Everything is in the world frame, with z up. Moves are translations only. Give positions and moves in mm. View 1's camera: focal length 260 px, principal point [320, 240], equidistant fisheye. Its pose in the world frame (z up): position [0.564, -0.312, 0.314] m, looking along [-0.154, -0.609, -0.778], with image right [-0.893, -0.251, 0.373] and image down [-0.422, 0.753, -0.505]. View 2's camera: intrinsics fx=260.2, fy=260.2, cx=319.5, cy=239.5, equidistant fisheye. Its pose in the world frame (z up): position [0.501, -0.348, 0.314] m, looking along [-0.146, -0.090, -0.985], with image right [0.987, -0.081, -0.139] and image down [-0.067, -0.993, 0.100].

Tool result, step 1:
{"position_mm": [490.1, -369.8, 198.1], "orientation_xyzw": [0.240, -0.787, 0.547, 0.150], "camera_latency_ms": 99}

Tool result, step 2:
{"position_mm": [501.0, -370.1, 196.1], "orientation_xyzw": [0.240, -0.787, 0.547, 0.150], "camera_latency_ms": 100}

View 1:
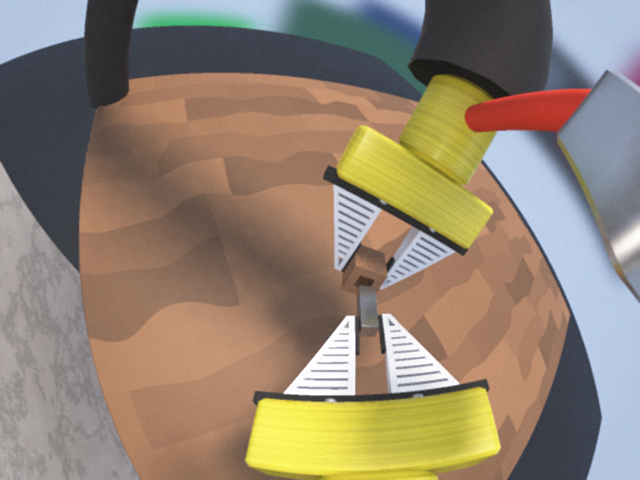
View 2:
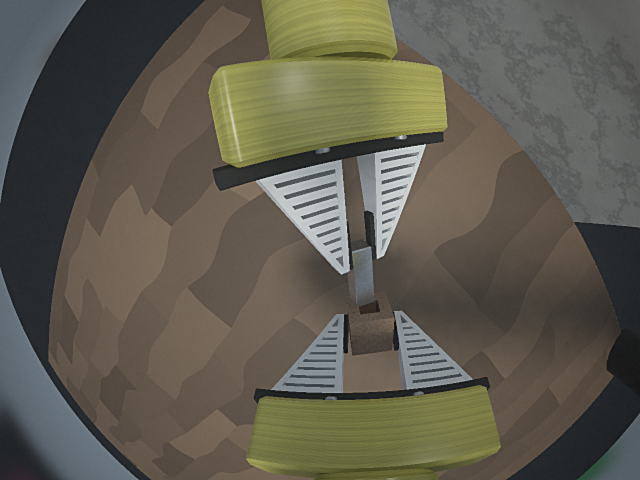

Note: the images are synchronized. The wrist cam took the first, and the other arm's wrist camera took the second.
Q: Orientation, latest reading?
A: [0.240, -0.787, 0.547, 0.150]

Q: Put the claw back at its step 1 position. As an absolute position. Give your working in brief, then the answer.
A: Now at [501.0, -370.1, 196.1]
Move by [-10.9, 0.3, 2.0]
x: 501.0 - 10.9 = 490.1
y: -370.1 + 0.3 = -369.8
z: 196.1 + 2.0 = 198.1
Answer: [490.1, -369.8, 198.1]
